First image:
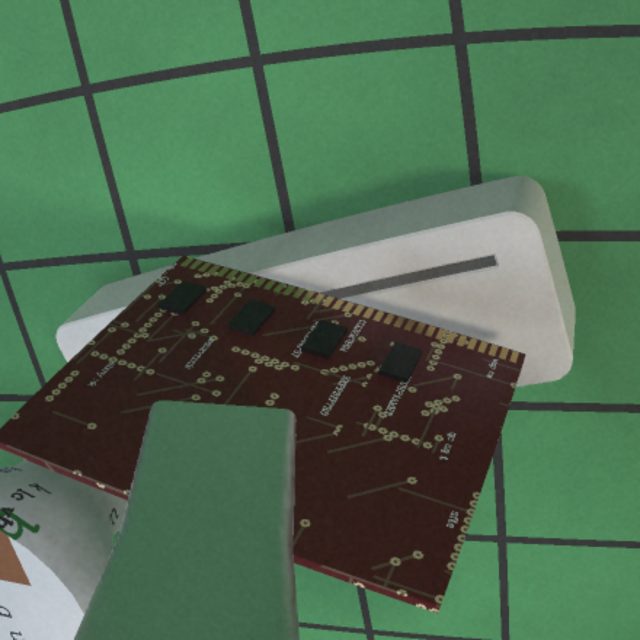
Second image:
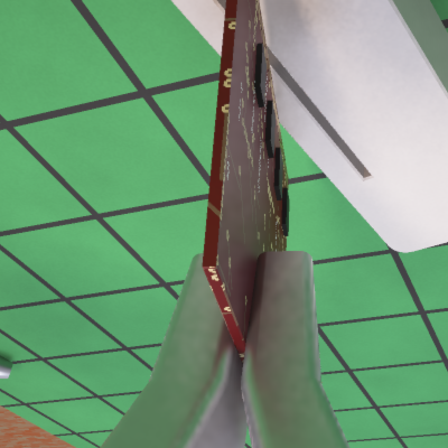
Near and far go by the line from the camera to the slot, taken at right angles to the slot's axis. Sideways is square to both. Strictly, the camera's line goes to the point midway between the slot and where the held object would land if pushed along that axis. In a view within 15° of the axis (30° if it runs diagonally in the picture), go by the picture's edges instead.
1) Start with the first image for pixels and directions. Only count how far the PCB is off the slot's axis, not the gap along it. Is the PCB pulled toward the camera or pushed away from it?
pulled
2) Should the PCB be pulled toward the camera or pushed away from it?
pushed
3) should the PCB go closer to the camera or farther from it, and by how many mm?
farther from the camera, 5 mm
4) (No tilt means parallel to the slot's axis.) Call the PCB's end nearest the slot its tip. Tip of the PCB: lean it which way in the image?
Left
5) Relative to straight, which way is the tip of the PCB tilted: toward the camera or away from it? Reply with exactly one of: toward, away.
toward
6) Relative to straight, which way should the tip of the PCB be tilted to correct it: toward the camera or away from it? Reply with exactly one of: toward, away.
away
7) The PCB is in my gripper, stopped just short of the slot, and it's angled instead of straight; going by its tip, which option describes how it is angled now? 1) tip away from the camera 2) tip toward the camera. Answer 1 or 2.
2
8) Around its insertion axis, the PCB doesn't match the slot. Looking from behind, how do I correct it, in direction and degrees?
Counter-clockwise by 28°
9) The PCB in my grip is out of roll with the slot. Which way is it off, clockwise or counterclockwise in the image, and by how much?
Clockwise, by 28°.
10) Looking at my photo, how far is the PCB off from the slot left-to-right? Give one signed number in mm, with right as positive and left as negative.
+5 mm
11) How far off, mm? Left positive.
-5 mm
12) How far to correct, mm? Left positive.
5 mm
